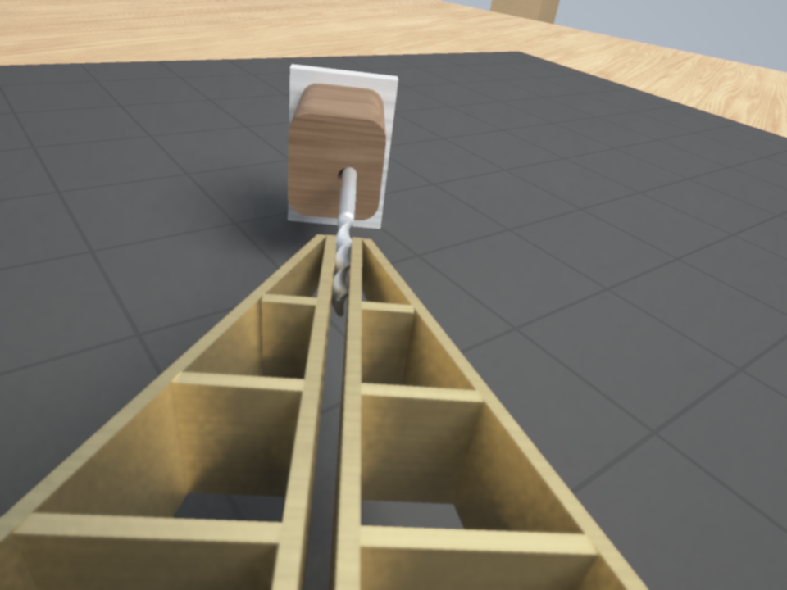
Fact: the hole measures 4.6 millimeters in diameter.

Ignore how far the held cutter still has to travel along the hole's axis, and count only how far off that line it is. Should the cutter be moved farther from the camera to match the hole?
Yes

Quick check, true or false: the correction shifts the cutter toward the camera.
False

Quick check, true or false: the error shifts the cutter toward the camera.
True

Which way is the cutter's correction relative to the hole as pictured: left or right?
Left

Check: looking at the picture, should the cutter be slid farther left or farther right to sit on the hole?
Farther left
